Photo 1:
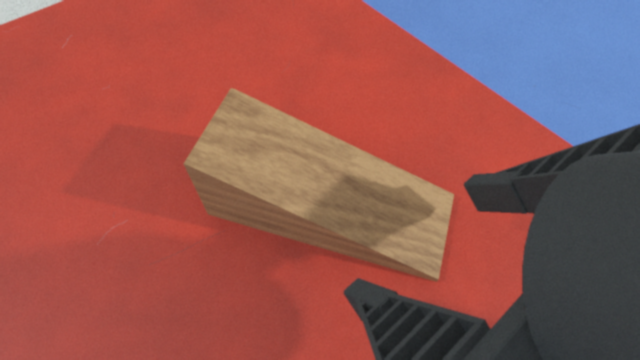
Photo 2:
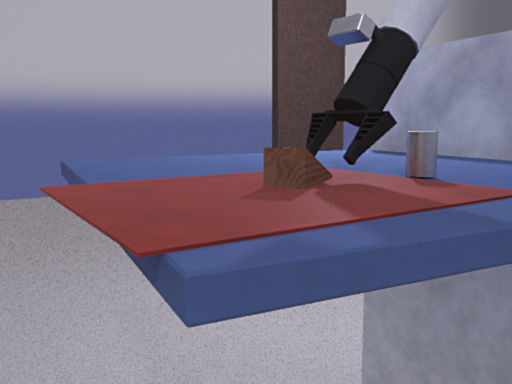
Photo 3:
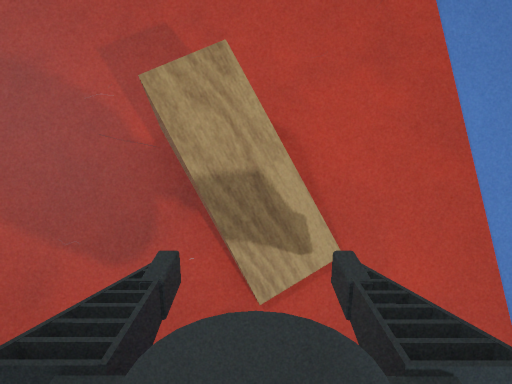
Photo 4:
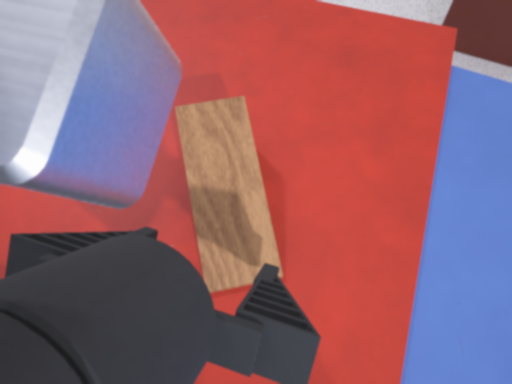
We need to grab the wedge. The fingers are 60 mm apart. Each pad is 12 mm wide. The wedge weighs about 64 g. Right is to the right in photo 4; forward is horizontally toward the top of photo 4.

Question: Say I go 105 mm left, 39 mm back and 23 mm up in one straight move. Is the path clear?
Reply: Yes.
